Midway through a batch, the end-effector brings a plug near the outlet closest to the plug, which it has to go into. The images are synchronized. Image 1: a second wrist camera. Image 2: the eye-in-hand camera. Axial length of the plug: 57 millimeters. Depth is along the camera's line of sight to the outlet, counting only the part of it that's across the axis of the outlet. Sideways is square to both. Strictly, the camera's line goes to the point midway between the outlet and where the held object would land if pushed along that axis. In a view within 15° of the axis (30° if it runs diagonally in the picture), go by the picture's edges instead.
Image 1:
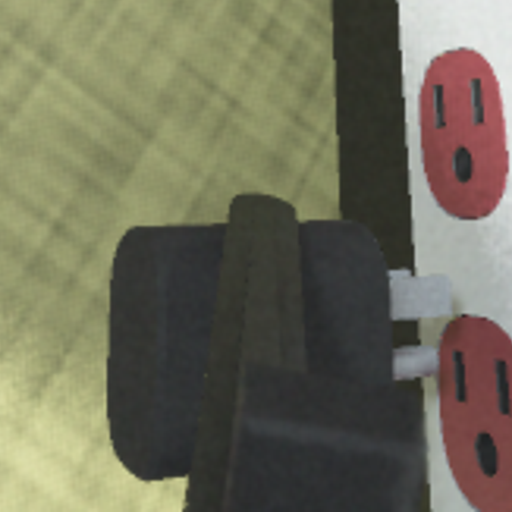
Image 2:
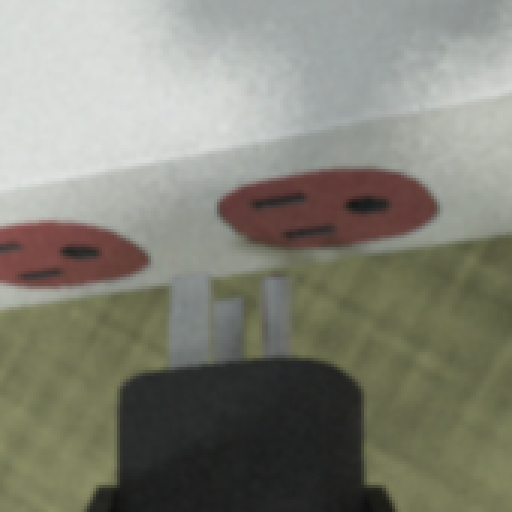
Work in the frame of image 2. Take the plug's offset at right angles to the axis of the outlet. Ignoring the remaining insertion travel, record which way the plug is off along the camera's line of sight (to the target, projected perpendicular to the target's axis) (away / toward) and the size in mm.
Away, 7.1 mm

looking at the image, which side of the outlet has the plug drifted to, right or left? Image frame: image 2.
left

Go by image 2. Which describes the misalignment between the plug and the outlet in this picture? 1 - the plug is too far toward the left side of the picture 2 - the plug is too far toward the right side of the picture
1

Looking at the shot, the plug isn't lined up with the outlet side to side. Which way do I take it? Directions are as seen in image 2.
Right
